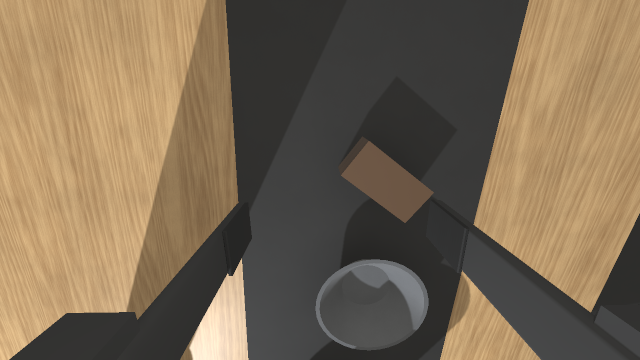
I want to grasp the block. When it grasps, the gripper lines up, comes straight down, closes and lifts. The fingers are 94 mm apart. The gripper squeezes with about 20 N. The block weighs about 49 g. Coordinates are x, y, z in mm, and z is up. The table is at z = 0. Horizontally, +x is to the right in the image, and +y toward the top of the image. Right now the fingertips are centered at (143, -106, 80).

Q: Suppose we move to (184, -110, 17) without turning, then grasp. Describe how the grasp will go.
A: It's held firmly, and lifts cleanly.

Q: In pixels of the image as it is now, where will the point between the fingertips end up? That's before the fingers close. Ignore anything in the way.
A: (384, 188)

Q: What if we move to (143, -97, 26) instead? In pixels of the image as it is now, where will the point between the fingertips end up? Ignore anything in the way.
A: (333, 174)

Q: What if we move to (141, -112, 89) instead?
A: (336, 237)
